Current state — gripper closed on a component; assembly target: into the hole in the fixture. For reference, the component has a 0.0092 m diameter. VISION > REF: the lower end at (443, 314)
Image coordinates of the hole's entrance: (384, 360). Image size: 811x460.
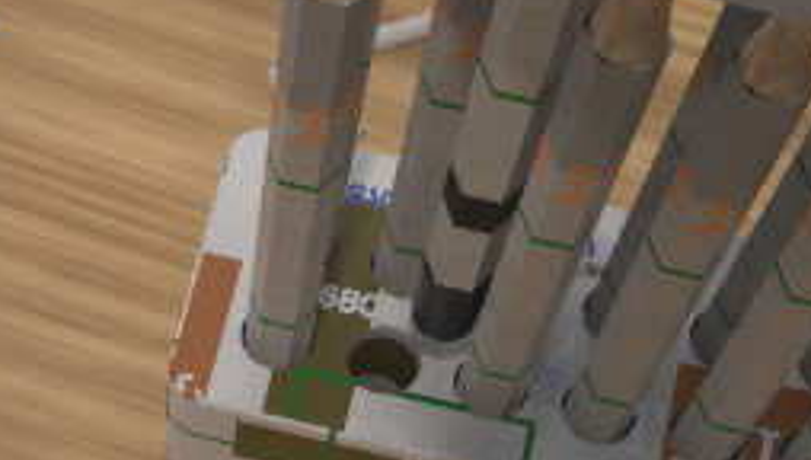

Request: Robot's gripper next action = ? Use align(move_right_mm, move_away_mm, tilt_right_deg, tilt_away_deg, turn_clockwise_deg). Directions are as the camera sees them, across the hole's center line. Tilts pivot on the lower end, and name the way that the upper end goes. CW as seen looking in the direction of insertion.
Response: align(-6.0, -4.6, 0, 0, 0)
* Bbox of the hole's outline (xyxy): [346, 326, 421, 394]
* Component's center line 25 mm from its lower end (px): (475, 214)
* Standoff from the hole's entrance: 8 mm
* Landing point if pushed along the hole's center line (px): (434, 342)
